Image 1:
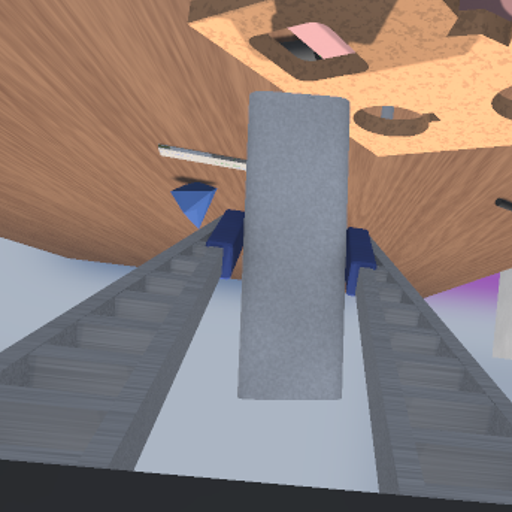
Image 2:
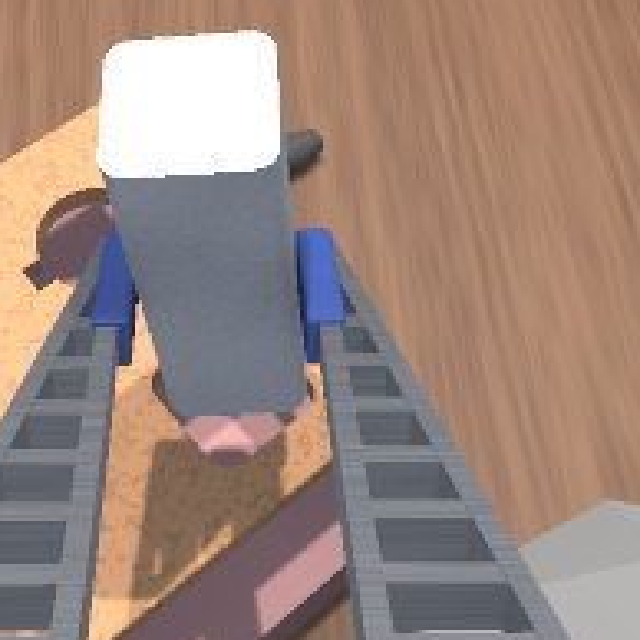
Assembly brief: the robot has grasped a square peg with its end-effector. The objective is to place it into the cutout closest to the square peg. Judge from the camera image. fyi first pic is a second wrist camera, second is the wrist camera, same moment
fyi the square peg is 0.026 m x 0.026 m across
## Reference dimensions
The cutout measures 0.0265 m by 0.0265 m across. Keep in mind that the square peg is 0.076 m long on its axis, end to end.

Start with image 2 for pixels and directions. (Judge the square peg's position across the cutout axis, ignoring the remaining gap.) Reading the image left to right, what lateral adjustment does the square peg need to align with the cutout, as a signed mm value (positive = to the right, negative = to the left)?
-1 mm
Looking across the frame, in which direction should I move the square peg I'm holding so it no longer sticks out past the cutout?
To the left.
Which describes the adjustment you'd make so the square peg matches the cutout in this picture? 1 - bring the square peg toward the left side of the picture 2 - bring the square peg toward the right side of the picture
1
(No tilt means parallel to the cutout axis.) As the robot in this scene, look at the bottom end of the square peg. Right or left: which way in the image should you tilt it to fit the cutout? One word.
left
